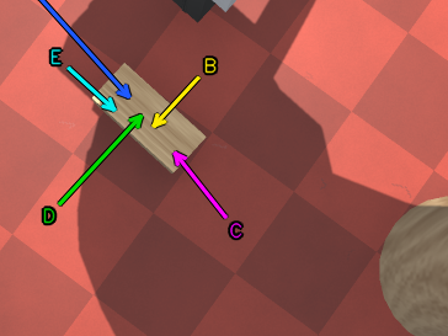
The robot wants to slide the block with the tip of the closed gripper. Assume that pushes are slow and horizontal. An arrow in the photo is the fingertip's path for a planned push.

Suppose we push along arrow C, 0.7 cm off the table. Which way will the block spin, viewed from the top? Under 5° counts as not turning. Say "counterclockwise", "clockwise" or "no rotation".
no rotation

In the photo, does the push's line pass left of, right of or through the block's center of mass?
Through it

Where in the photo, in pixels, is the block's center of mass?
[148, 119]

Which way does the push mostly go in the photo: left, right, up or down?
up
